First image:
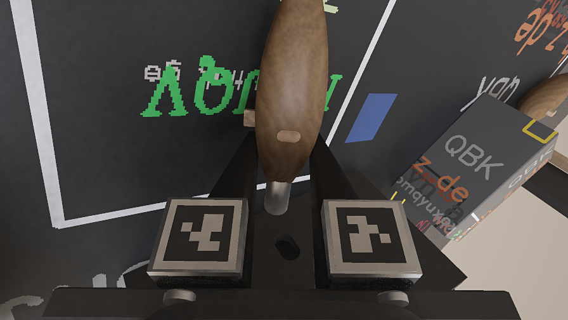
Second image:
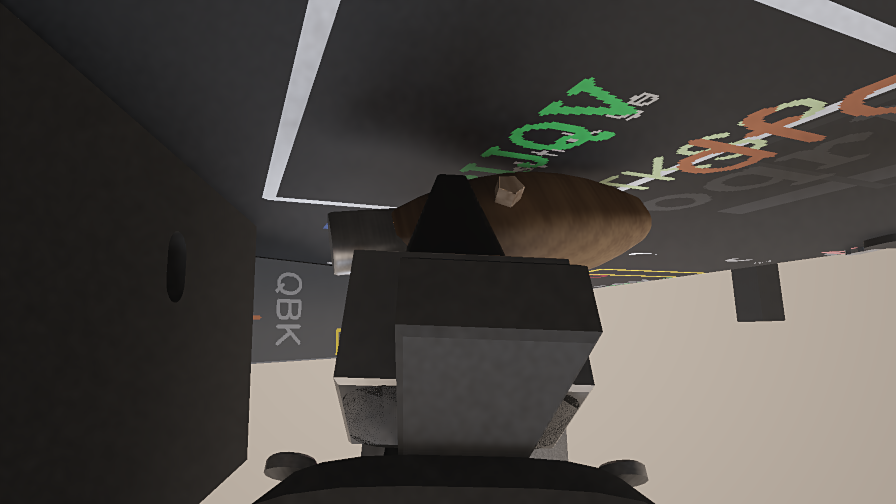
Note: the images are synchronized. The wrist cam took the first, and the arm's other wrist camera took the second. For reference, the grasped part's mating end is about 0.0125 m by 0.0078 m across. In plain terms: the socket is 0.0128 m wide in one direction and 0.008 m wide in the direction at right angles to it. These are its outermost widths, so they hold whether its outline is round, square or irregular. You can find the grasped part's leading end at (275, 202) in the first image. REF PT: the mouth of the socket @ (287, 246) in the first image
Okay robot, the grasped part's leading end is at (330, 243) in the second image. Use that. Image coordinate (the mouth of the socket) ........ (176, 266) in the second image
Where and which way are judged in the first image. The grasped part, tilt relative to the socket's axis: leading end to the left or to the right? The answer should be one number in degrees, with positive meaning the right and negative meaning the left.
-3
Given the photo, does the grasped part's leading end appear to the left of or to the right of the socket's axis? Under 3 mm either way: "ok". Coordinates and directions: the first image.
left
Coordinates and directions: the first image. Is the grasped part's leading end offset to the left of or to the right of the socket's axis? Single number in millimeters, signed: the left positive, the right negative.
5.5
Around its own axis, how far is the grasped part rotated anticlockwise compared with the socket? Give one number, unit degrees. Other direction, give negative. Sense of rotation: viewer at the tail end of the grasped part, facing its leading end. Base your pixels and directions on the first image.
-31
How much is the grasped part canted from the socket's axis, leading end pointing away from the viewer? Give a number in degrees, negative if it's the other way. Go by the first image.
-10
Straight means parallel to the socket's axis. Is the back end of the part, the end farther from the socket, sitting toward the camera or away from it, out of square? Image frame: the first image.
Away from it
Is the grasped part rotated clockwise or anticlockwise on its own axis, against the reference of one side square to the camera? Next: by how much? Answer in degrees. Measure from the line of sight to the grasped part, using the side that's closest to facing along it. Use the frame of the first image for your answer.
anticlockwise, 5°
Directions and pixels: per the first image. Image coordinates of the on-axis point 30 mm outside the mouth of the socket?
(292, 199)
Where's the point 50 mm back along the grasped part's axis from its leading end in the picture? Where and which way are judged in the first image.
(295, 55)
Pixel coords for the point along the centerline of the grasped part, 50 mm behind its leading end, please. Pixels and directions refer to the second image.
(578, 223)
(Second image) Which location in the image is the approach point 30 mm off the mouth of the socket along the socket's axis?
(348, 265)
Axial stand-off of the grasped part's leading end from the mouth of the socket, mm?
27.2 mm
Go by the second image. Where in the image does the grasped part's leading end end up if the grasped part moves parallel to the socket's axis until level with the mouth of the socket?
(167, 243)
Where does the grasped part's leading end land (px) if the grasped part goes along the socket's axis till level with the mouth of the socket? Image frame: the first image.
(273, 244)
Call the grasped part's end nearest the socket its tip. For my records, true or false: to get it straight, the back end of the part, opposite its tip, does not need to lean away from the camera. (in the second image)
True
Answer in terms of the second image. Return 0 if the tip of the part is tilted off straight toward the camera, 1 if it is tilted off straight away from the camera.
0
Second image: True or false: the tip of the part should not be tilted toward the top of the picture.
False
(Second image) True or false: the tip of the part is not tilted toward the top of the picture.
True
